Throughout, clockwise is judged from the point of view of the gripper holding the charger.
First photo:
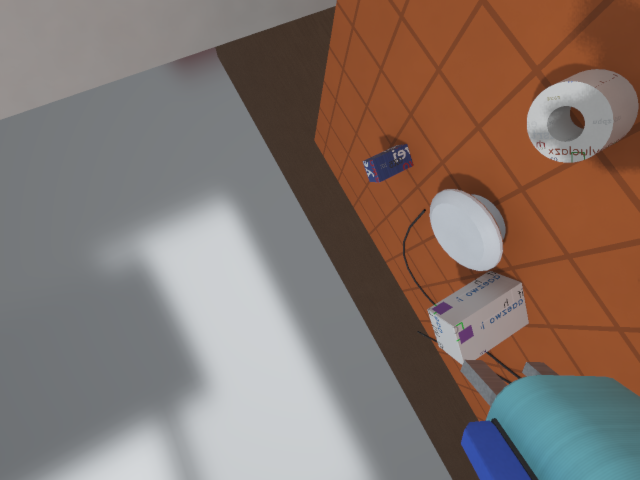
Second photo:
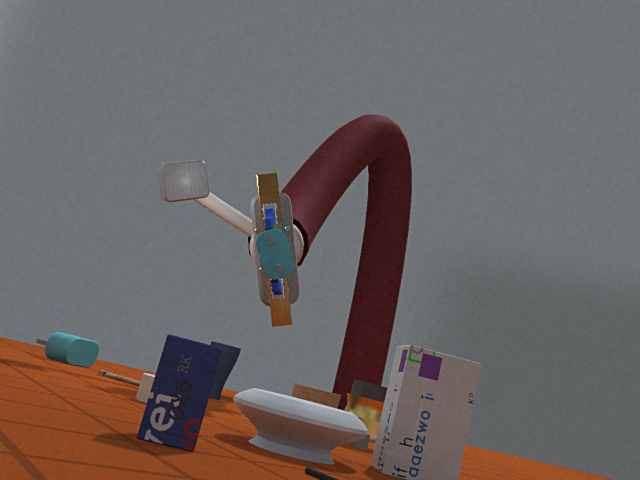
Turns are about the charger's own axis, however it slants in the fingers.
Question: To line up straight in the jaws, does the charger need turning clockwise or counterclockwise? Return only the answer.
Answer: Counterclockwise

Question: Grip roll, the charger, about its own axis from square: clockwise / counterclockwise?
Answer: Clockwise

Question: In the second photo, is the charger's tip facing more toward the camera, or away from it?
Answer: Toward
